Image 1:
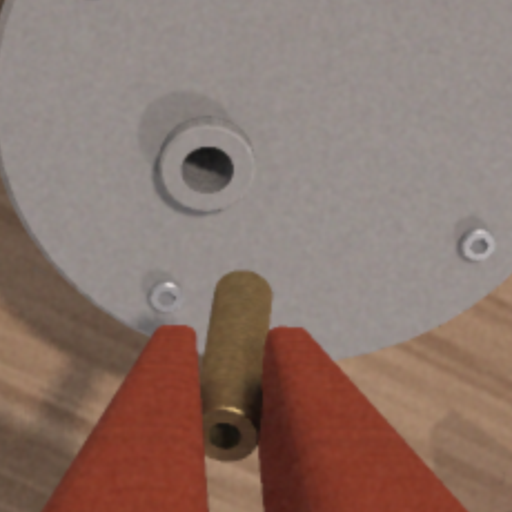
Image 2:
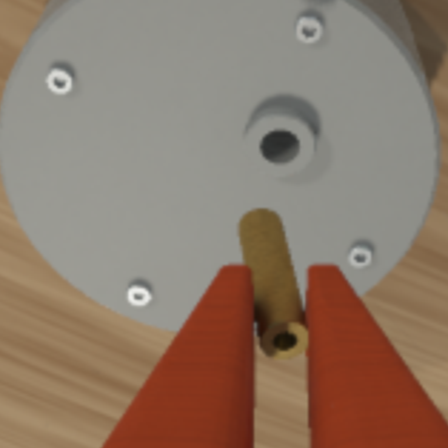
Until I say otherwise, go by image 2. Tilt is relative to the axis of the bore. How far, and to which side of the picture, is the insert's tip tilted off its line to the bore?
7.5° to the left
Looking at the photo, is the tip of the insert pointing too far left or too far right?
It's pointing too far left.
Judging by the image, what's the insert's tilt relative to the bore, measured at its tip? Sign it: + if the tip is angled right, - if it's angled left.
-7.5°
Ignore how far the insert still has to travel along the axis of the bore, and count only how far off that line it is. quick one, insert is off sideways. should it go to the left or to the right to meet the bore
to the right
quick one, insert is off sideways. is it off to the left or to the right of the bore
to the left
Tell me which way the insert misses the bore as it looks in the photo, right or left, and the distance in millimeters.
Left, 3.0 millimeters
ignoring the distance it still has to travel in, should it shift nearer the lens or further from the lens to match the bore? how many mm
further from the lens, 2.1 mm
